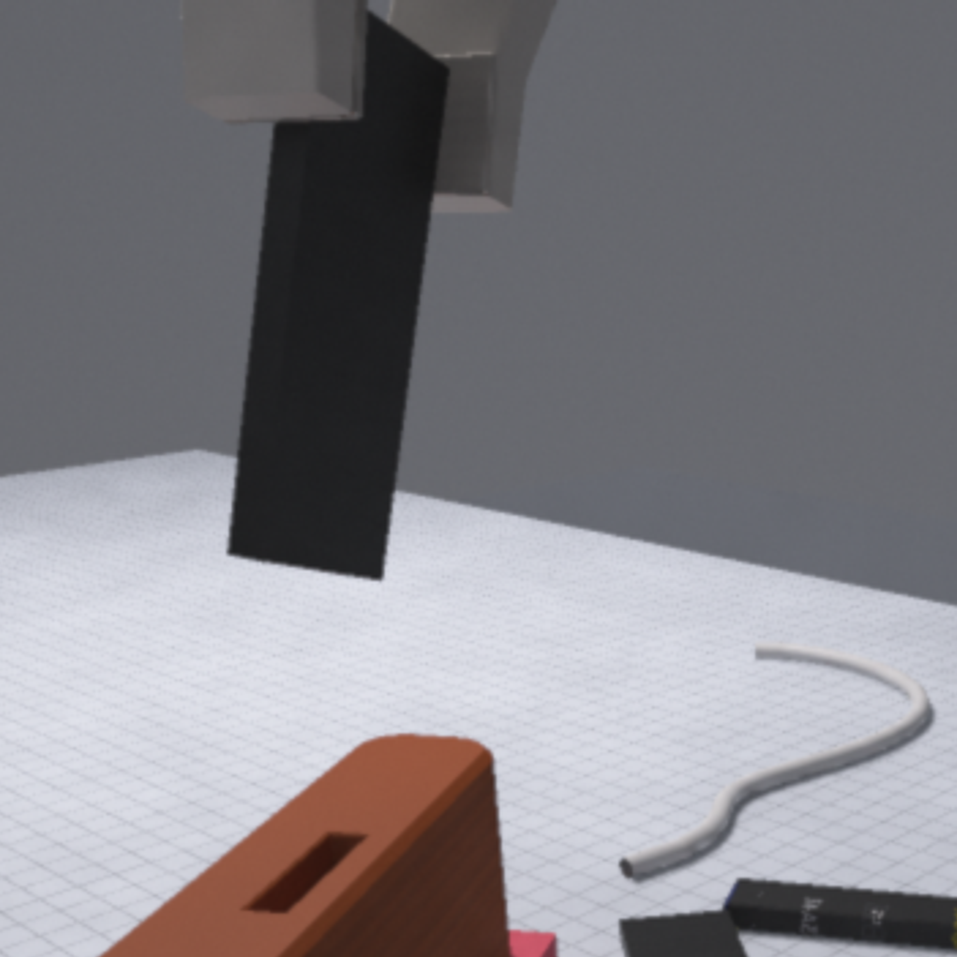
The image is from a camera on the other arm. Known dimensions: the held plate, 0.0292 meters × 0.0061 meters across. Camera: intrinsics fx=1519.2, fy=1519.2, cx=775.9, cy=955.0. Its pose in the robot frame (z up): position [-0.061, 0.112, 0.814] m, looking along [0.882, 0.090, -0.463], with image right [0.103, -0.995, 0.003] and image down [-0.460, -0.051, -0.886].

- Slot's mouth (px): (308, 870)
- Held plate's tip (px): (308, 569)
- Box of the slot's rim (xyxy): [243, 832, 366, 912]
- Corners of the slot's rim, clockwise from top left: (243, 909), (329, 832), (366, 835), (285, 912)
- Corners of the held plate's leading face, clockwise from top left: (226, 555), (352, 575), (382, 582), (259, 561)
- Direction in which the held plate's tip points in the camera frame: [-0.19, 0.96, 0.21]
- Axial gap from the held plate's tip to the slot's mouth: 42 mm
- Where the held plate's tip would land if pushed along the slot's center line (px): (344, 823)
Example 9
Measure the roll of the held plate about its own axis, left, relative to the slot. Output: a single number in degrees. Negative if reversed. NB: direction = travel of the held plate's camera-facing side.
14
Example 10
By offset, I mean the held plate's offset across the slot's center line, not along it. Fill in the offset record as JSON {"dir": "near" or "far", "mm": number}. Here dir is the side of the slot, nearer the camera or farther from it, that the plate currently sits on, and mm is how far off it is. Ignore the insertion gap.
{"dir": "far", "mm": 18}
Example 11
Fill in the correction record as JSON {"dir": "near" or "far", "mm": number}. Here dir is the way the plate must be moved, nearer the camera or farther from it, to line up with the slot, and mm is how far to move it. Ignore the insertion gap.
{"dir": "near", "mm": 18}
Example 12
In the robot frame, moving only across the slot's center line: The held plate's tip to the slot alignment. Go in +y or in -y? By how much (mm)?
1 mm -y
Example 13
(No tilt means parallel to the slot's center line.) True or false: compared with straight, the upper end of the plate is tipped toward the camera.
False
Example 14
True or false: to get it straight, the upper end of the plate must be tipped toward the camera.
True
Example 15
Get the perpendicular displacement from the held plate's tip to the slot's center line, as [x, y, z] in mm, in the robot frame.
[-18.8, -1.1, 0.0]
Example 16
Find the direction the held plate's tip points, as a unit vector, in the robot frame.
[-0.28, 0.15, -0.95]
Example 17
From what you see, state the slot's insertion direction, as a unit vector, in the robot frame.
[0.00, 0.00, -1.00]
